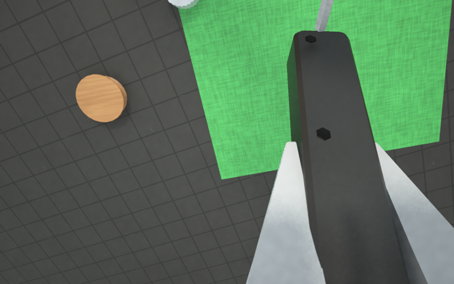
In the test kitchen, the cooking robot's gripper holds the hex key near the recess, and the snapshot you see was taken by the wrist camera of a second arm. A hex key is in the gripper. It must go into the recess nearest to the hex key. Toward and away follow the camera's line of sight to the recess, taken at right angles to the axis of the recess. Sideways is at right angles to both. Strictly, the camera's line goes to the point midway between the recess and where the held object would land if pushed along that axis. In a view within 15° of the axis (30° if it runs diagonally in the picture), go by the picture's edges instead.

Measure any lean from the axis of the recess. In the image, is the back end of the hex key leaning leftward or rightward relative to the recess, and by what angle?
Leftward, 4°

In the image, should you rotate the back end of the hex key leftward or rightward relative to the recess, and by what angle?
Rightward, 4°

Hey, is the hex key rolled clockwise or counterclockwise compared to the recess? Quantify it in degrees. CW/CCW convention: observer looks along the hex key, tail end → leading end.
Unclear from this view: probably between 34° clockwise and 1° clockwise. I'd look again from closer, or from another side.

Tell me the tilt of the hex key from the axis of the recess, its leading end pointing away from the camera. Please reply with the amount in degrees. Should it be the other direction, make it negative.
-3

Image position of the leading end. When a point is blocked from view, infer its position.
[320, 29]

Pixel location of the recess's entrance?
[310, 39]

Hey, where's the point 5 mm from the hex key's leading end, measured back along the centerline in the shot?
[323, 16]

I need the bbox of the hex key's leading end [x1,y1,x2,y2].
[314, 26, 325, 32]

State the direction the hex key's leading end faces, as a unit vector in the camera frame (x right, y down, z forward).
[0.06, 0.56, 0.83]

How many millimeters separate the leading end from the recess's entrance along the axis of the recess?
4.7 mm

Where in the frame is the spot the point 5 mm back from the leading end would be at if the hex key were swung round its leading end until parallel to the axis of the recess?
[324, 17]

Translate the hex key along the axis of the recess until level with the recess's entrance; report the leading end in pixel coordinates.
[316, 39]

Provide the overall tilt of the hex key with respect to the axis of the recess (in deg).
5°
